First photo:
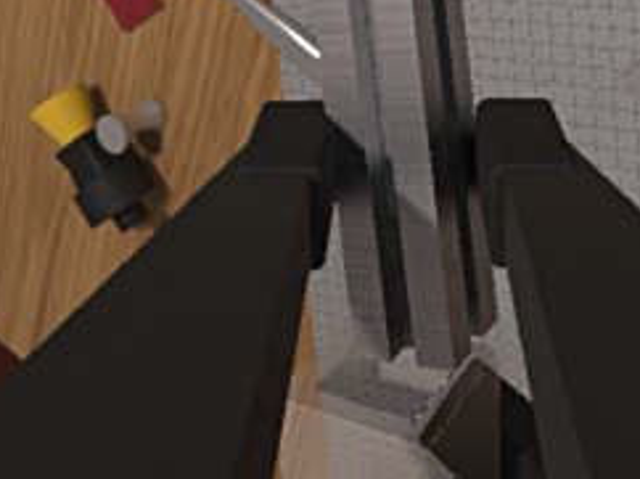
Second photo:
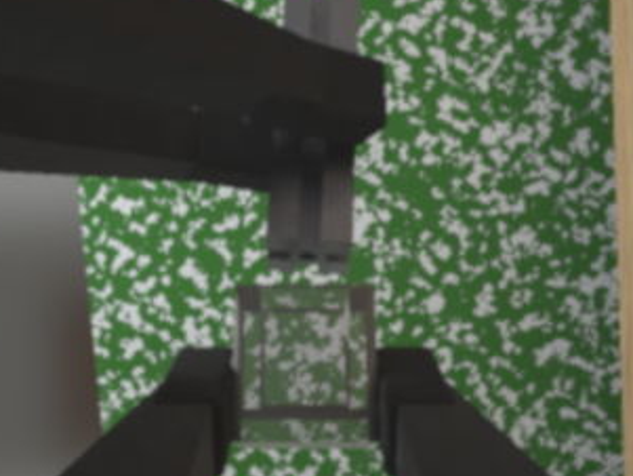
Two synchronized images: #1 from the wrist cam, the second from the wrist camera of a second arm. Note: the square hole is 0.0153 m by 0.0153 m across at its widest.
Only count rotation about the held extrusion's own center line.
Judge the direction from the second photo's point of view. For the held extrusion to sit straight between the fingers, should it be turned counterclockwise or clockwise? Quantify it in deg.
clockwise, 28°

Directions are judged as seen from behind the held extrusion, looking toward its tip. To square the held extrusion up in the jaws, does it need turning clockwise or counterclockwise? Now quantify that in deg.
counterclockwise, 28°
